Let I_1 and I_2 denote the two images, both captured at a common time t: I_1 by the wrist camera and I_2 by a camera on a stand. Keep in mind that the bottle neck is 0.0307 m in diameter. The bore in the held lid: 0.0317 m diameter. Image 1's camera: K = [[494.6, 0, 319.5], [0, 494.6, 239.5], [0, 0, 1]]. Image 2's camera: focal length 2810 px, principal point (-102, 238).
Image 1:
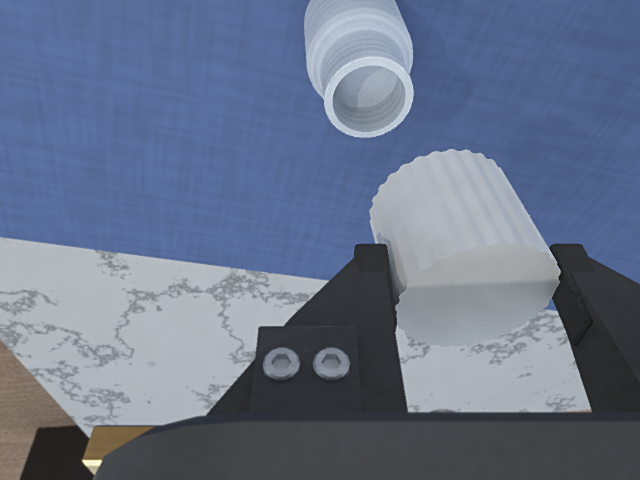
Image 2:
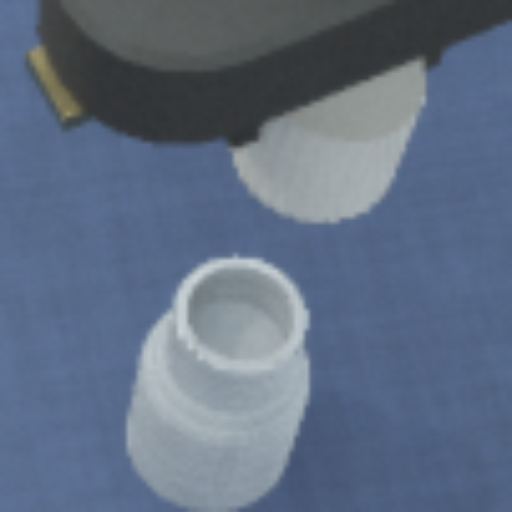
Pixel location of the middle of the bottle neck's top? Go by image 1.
(368, 100)
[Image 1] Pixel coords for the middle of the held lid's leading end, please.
(437, 206)
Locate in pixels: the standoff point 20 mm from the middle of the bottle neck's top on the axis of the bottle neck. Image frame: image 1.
(376, 133)
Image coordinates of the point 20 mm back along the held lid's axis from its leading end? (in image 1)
(461, 264)
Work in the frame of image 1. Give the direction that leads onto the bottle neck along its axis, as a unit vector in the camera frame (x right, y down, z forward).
[-0.05, -0.71, 0.70]
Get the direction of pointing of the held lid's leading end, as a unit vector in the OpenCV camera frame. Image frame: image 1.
[-0.11, -0.71, 0.70]
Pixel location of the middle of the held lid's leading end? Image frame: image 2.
(312, 153)
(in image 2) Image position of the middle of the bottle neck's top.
(240, 313)
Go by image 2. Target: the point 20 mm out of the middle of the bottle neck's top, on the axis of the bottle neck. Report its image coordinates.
(252, 269)
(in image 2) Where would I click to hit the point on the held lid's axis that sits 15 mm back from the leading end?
(326, 113)
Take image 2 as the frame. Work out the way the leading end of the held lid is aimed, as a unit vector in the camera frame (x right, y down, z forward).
[-0.07, 0.53, 0.85]
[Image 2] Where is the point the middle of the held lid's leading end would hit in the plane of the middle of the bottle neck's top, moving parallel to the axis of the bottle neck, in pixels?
(274, 288)
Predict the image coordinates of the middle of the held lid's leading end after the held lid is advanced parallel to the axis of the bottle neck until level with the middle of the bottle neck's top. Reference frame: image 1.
(400, 92)
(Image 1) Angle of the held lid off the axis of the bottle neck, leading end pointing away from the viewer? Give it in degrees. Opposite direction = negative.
-1.1
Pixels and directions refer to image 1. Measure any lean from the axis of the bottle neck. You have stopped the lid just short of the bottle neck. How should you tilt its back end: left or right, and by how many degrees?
Left, 3.0°
